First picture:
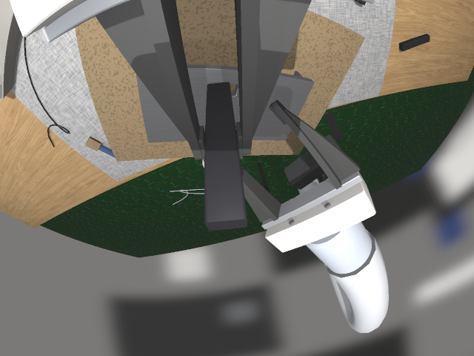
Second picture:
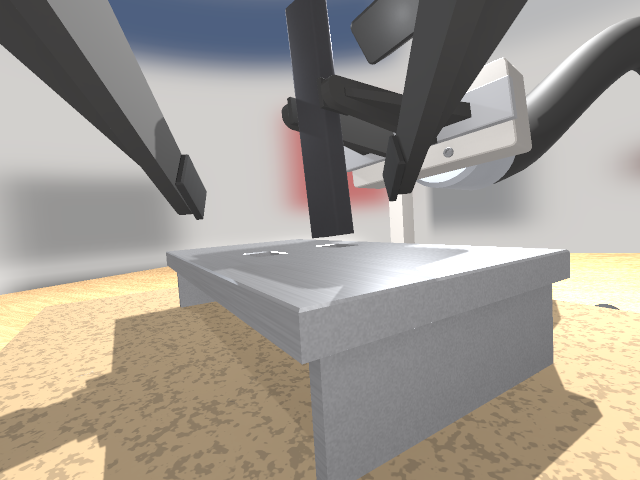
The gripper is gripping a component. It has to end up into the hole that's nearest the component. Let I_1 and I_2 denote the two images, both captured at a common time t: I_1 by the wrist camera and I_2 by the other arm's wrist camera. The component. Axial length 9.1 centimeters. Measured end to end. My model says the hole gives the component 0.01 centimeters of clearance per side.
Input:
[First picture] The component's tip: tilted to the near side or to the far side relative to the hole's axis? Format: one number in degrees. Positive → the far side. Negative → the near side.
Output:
1
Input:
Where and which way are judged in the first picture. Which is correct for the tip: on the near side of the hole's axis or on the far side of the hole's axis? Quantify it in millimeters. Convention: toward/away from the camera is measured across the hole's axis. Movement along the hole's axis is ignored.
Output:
4 mm to the near side
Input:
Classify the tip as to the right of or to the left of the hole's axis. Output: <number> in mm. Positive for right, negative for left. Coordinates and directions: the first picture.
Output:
-5
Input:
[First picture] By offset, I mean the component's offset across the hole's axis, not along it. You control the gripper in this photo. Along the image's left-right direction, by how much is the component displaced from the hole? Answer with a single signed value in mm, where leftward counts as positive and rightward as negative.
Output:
+5 mm
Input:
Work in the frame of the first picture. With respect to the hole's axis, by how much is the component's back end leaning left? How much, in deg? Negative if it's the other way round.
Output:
5
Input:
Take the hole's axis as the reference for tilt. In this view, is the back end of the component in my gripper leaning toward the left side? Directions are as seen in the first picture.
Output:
Yes
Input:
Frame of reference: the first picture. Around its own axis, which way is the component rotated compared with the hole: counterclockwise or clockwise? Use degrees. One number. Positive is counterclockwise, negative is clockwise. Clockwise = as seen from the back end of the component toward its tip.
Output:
13
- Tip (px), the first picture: (219, 88)
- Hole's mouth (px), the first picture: (226, 90)
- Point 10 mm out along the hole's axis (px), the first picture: (228, 97)
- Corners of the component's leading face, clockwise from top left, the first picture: (206, 84), (229, 81), (230, 93), (208, 96)
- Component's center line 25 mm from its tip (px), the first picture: (219, 110)
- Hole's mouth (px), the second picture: (336, 245)
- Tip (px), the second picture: (332, 235)
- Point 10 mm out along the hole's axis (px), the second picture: (334, 218)
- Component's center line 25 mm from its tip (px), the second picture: (325, 171)
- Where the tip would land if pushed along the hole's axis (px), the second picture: (333, 244)
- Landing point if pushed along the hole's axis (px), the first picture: (218, 86)
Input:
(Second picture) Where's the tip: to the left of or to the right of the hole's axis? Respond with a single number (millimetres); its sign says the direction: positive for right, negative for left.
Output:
-1
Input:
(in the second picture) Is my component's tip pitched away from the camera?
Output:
No.
